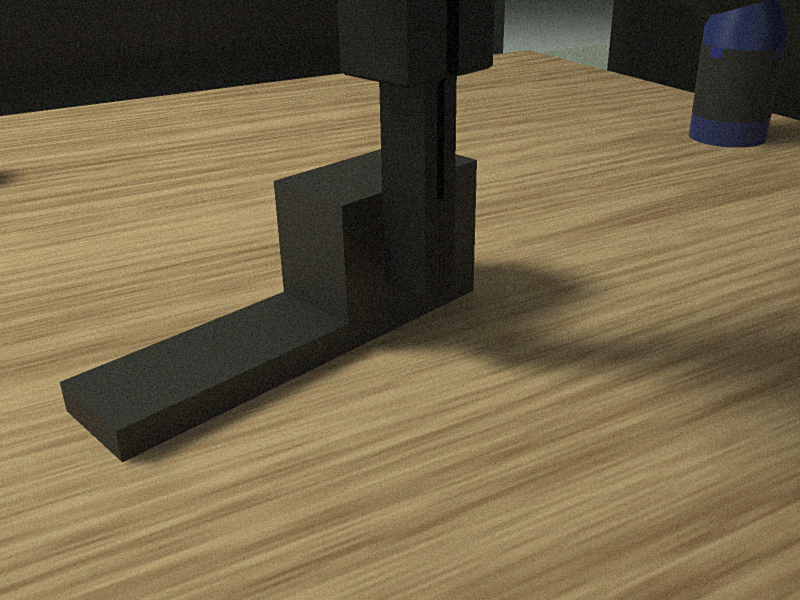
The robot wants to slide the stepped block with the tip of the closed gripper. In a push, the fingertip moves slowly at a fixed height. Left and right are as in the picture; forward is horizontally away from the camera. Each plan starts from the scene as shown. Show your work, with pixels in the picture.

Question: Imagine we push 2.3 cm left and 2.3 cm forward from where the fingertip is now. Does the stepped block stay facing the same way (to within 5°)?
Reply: Center of mass: (349, 263)
Path: (419, 286) to (354, 258)
The line of the push goes through the center of mass.
That leaves almost no lever to turn it.
Answer: Yes.

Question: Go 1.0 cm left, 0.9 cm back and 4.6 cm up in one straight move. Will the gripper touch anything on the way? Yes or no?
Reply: Path of the gripper's tip: (419, 286) to (384, 163)
Height above the table: 2.6 cm to 7.1 cm
Nothing is in the way.
Answer: No

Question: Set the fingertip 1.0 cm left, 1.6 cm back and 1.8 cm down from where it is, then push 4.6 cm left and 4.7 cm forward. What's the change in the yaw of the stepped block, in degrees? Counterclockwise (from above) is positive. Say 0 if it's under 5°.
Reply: Center of mass: (349, 263)
Path: (390, 357) to (270, 294)
Looking along the push, its line passes 1.8 cm left of the center of mass.
Pushing on the left turns it clockwise.
Answer: -46
